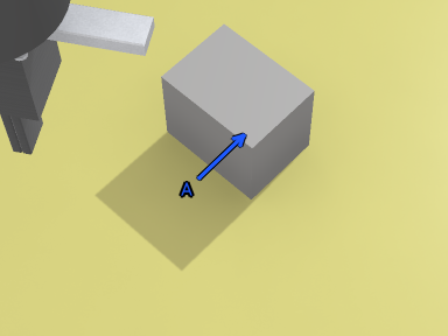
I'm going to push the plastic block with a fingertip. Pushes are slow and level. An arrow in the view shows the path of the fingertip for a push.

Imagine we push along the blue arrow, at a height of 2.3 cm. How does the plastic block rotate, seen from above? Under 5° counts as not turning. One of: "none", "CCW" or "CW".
CCW
